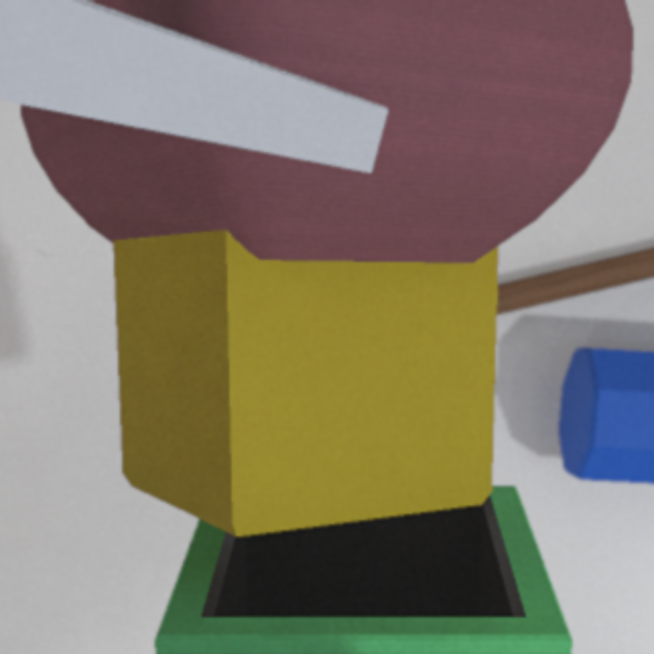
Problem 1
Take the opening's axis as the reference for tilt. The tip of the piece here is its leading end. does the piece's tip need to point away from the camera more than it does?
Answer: yes
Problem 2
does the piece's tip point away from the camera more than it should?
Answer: no
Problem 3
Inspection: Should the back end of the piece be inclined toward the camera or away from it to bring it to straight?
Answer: The back end should be inclined 10.6° toward the camera.
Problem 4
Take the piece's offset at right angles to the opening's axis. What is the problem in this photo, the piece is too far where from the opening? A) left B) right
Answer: A
